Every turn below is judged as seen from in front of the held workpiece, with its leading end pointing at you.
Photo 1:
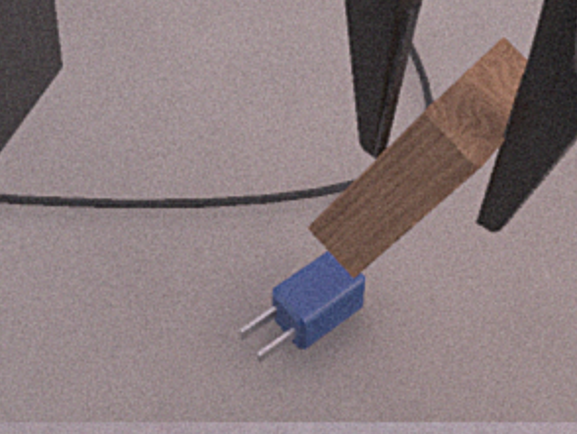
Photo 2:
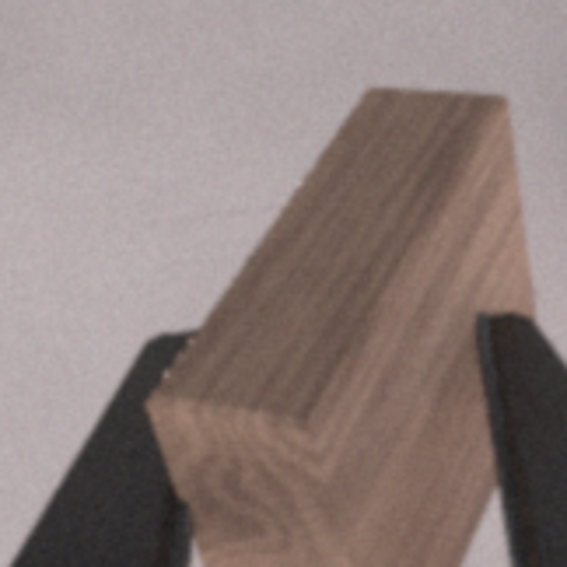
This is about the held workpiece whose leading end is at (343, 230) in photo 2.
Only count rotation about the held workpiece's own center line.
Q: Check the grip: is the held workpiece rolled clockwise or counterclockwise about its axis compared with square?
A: Clockwise
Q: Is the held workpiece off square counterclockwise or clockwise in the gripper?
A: Clockwise
